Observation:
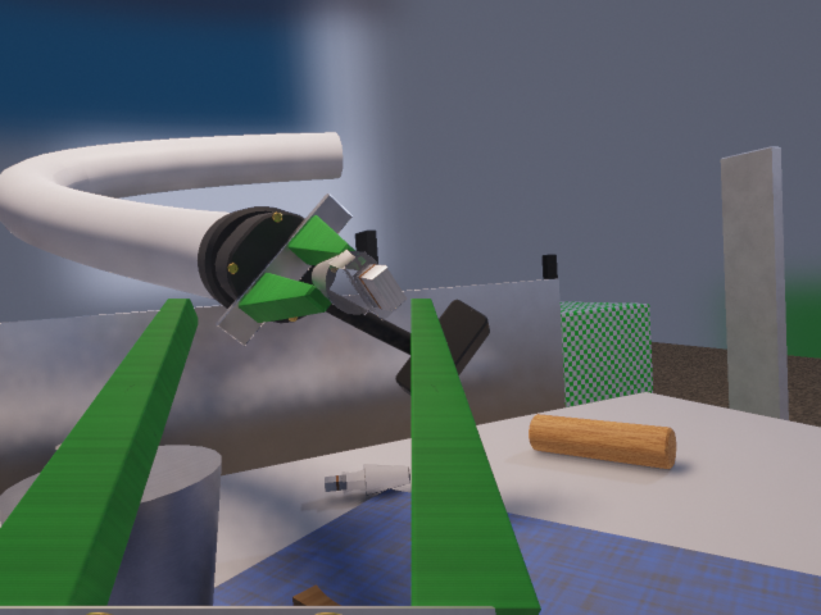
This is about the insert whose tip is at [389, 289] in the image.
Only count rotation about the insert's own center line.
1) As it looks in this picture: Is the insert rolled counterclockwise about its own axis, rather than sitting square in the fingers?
No

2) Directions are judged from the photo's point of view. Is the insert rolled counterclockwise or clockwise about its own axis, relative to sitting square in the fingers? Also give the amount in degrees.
Clockwise, 13 degrees

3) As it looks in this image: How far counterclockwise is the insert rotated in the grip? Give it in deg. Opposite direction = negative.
-13

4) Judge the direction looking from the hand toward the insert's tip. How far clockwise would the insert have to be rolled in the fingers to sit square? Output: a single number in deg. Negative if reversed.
13
